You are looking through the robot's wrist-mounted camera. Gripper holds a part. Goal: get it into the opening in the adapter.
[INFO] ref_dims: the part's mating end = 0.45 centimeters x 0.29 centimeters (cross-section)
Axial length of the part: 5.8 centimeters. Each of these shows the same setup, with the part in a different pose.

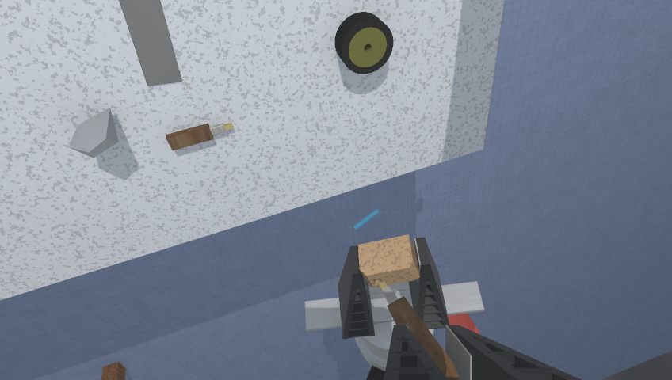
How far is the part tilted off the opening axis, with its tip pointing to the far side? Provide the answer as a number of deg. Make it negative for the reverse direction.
27

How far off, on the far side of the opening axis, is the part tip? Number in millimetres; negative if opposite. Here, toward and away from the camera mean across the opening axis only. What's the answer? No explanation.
-5.2

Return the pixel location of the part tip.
[382, 285]

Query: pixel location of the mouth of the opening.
[377, 281]

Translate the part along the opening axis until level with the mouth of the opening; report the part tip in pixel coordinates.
[381, 275]

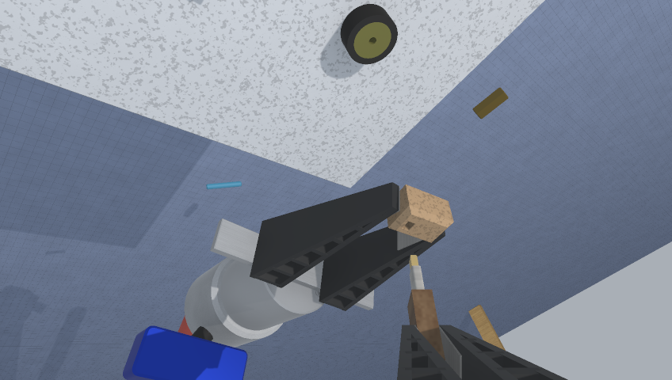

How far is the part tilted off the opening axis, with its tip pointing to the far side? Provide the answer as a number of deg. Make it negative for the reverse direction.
0

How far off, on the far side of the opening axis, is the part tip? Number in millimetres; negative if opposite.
1.9

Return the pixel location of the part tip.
[412, 257]

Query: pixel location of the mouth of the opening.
[408, 226]

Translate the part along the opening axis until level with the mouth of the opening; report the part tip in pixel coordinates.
[408, 228]

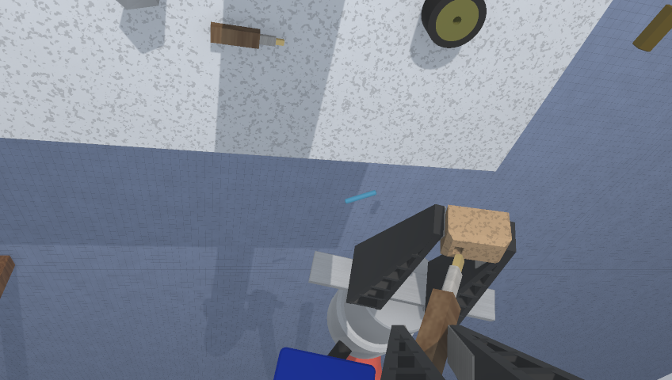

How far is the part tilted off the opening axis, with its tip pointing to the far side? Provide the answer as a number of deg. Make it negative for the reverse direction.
-2

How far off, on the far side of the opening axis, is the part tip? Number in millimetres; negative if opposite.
2.3

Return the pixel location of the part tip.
[460, 256]

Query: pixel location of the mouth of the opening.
[457, 250]

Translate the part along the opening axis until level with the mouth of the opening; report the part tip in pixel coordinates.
[460, 253]

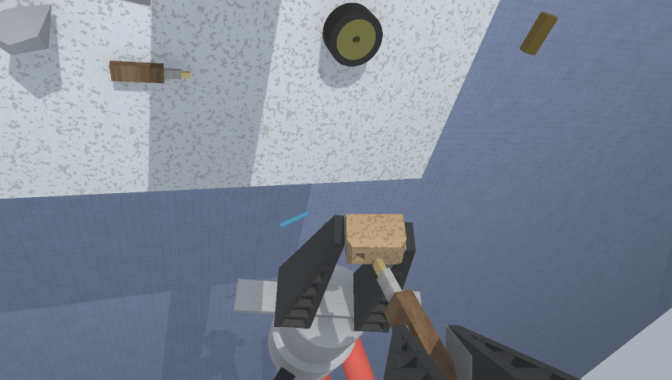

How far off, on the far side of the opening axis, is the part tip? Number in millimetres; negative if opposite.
2.6

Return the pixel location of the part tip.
[376, 261]

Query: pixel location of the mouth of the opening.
[360, 257]

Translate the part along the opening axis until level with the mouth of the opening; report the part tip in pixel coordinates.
[376, 259]

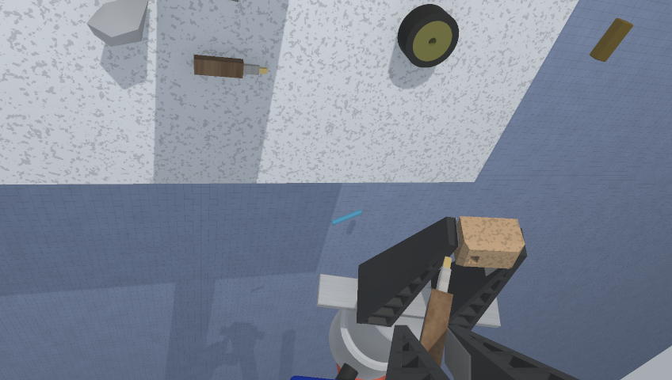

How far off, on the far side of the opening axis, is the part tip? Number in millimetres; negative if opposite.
-4.1

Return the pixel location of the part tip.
[447, 259]

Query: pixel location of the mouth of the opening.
[473, 259]

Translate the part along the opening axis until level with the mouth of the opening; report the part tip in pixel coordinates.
[447, 257]

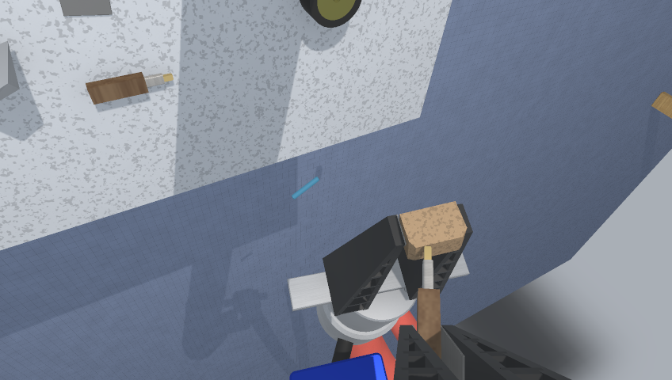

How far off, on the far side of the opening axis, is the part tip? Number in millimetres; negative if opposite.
-5.3

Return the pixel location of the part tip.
[427, 247]

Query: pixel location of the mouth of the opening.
[423, 253]

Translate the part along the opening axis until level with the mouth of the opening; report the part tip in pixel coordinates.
[427, 246]

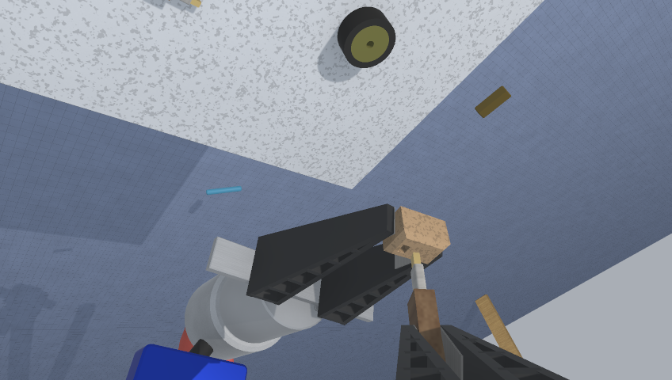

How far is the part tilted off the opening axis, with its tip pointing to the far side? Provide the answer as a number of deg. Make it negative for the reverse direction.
-2

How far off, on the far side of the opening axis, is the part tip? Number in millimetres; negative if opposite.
-3.8

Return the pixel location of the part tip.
[415, 254]

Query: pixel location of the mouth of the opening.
[404, 249]

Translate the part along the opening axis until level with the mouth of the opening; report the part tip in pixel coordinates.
[413, 243]

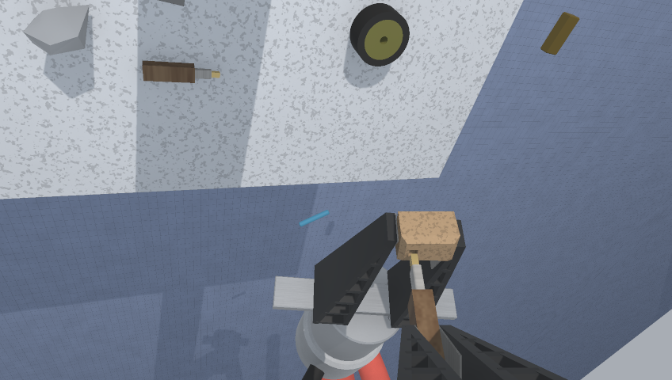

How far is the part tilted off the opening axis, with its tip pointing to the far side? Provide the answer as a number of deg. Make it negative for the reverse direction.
0

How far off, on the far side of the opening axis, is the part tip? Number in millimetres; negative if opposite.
0.0

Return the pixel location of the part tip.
[413, 256]

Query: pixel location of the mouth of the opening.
[412, 253]

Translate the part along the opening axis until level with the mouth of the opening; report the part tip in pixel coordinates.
[412, 253]
